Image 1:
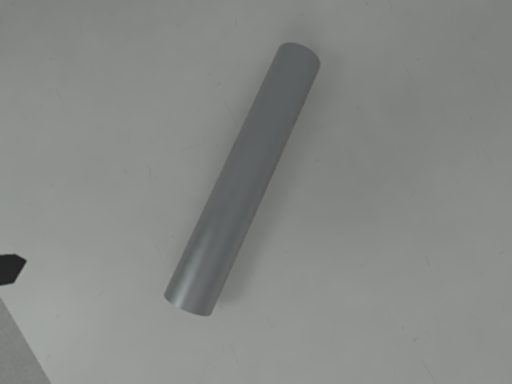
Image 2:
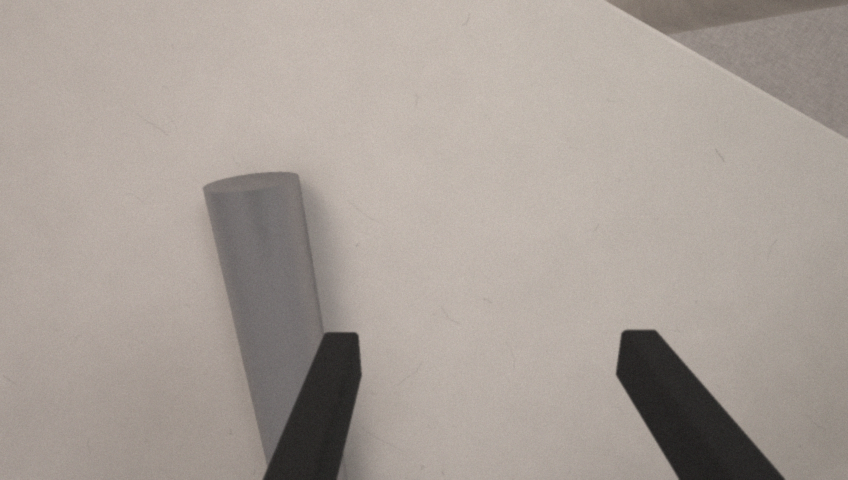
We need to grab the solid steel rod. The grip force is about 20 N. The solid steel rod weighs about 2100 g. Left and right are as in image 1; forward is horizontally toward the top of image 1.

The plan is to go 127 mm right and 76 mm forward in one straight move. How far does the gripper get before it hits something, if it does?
All the way
